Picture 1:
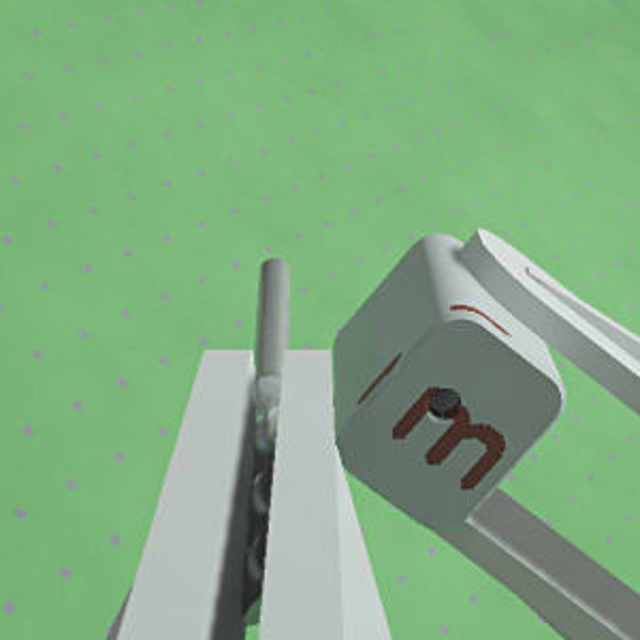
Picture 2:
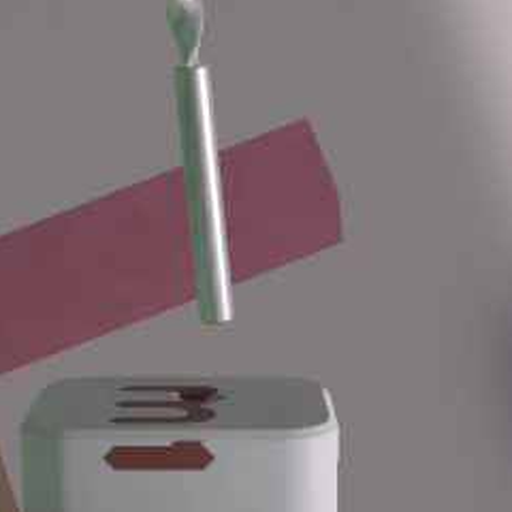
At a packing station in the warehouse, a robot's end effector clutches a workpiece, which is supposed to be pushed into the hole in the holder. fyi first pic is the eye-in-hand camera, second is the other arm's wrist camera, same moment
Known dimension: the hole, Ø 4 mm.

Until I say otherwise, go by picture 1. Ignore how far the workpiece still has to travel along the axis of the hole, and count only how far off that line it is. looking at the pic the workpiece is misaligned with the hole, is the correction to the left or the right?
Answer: to the right

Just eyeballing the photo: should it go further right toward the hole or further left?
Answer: It should go further right.

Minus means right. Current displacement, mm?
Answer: 18.3 mm

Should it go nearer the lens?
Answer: No

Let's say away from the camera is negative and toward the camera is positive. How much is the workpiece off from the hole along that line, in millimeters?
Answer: +18.9 mm

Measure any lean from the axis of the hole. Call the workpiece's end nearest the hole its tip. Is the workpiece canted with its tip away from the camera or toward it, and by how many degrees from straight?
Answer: Tip toward the camera, 8°
